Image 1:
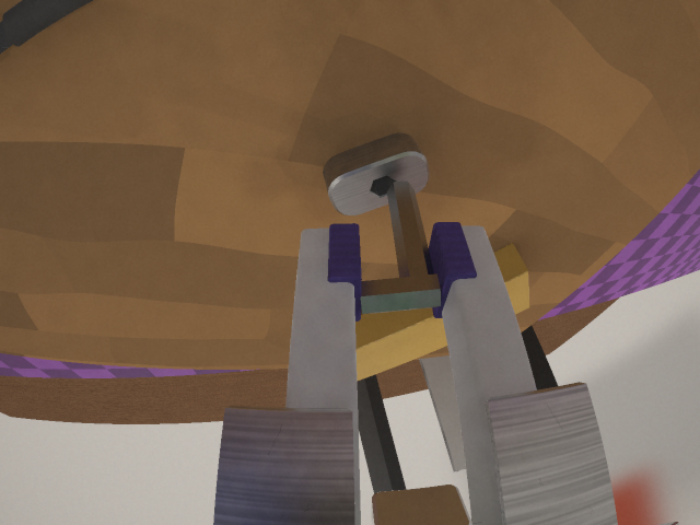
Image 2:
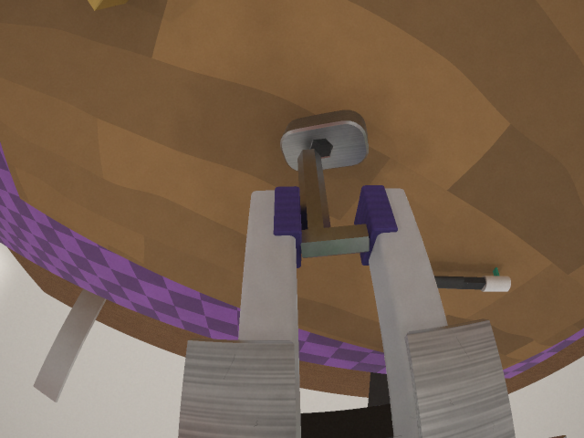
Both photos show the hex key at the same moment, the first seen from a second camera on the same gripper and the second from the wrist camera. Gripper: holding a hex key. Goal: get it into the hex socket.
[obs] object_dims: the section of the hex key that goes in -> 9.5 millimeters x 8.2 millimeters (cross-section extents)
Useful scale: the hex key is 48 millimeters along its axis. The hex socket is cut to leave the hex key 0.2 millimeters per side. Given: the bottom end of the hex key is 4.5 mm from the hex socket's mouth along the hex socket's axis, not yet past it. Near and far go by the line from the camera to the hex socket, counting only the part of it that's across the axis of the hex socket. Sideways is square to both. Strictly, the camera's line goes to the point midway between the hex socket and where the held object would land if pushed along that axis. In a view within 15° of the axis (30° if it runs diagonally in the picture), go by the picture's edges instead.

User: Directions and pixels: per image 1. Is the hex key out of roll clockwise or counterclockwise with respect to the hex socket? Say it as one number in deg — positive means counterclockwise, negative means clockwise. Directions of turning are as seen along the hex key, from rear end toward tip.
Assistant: -10.4

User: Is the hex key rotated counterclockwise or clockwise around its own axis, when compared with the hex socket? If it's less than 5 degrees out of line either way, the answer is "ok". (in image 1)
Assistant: clockwise

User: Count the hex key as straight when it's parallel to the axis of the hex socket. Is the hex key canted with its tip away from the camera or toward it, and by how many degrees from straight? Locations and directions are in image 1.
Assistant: Tip away from the camera, 9.0°

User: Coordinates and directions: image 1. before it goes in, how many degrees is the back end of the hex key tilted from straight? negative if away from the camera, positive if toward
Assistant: +9.0°

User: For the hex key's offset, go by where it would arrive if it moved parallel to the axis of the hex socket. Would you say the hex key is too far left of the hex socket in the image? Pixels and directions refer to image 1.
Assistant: No

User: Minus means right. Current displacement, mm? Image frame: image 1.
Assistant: -5 mm

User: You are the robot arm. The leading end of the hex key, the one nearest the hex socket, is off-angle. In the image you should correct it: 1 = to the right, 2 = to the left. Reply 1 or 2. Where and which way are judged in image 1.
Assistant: 2
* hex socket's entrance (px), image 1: (383, 186)
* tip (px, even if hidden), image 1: (400, 189)
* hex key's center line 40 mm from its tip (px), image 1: (417, 282)
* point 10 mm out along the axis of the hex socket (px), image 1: (391, 206)
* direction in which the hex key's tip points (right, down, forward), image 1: [-0.02, -0.76, 0.65]
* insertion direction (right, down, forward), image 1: [-0.21, -0.79, 0.57]
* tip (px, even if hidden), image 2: (309, 156)
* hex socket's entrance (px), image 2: (321, 148)
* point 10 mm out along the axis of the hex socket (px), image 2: (319, 161)
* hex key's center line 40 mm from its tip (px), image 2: (316, 234)
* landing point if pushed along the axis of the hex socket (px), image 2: (310, 151)
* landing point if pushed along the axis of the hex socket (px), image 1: (396, 181)

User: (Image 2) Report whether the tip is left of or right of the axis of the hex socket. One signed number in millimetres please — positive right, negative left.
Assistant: -4

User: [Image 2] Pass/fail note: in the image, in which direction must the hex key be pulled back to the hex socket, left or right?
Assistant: Right

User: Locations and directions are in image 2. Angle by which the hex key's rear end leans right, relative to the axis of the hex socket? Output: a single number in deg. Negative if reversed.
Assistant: 11.9

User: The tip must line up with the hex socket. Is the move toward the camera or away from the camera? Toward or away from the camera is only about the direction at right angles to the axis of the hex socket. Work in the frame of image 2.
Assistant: toward

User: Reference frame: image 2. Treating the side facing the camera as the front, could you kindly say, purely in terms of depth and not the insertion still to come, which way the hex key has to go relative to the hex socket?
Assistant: Toward the front
